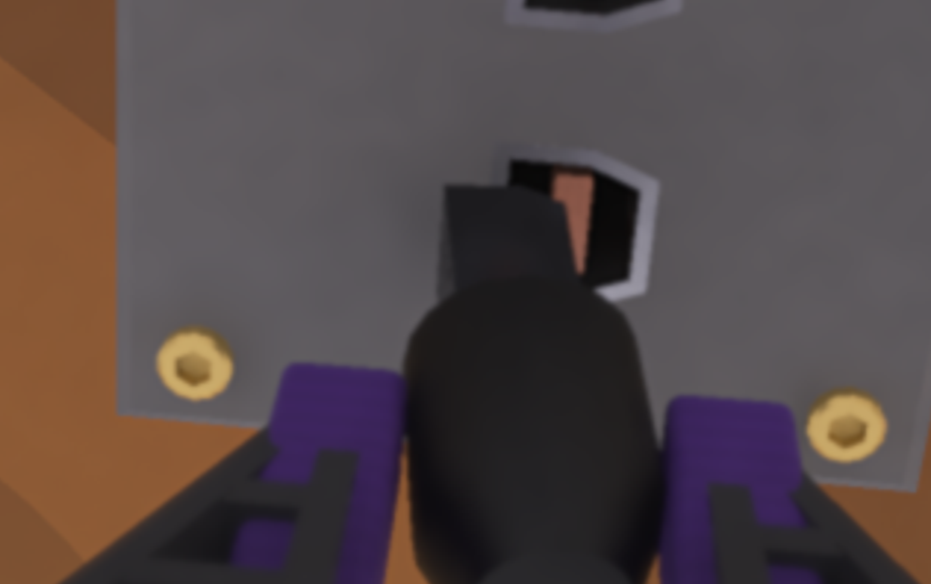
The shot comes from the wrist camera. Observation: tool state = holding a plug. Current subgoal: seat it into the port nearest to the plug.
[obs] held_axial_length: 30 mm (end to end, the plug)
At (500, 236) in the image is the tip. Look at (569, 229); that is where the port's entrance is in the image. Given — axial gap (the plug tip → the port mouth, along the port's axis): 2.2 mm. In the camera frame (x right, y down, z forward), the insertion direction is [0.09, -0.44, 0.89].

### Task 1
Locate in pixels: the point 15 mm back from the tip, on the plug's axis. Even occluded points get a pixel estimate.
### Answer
(523, 404)

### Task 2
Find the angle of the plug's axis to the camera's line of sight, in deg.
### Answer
37.8

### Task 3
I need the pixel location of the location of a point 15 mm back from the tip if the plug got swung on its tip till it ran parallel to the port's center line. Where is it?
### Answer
(489, 356)

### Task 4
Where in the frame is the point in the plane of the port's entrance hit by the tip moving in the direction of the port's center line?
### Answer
(501, 221)

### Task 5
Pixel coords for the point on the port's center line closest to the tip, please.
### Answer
(569, 245)

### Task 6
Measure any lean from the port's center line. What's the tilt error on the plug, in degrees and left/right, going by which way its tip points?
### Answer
7.6° left

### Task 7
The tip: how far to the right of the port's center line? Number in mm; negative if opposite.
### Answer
-4.1

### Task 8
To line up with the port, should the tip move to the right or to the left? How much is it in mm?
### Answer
4.1 mm right

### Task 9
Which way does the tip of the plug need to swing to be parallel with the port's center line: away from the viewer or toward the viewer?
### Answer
away

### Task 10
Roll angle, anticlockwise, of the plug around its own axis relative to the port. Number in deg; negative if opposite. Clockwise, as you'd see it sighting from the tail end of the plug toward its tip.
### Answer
0.7
